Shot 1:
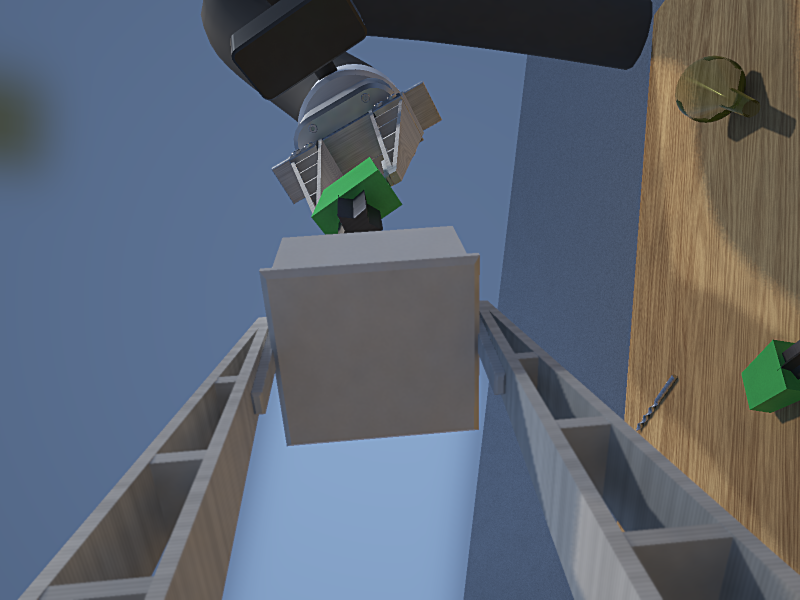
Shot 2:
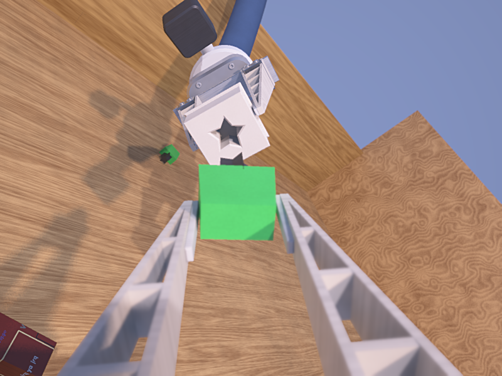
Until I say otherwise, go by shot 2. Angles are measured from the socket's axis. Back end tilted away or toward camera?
toward

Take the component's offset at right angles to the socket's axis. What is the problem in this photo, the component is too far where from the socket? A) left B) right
B

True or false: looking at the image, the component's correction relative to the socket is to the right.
False

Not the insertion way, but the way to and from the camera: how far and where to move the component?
1.3 mm farther from the camera

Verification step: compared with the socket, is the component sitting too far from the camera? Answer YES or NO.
NO

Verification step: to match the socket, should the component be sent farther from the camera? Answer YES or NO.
YES
